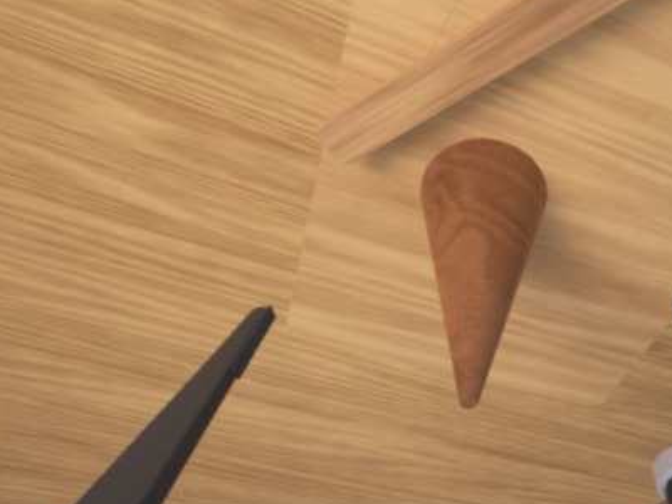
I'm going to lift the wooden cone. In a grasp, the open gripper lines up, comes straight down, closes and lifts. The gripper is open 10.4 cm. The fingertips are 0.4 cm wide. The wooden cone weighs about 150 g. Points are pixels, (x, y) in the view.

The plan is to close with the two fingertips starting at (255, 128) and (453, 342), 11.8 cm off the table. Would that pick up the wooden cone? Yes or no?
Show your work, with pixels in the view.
Way in: a finger hits the wooden cone at (458, 396).
Answer: No
